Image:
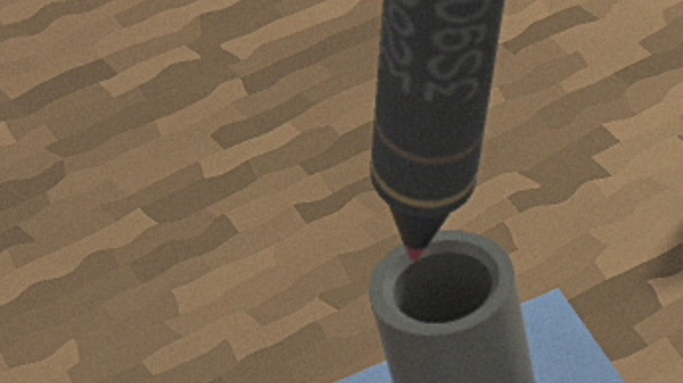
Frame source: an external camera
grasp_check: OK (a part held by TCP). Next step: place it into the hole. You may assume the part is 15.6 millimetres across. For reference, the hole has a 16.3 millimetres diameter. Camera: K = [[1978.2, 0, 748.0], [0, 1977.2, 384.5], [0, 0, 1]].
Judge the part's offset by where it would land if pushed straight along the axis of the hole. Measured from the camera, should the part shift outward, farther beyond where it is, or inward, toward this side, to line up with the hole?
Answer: Outward

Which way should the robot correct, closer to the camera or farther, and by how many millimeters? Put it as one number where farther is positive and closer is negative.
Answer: +3 mm

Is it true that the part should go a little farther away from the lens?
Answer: Yes

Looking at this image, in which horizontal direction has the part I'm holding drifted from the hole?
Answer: To the left.

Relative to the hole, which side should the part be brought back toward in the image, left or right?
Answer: Right

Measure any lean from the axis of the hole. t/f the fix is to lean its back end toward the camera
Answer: false

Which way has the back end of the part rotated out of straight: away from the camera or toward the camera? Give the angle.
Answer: Toward the camera, 16°

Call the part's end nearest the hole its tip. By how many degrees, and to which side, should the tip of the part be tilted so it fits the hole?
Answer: 11° to the right

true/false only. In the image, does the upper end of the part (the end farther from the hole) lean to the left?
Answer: false
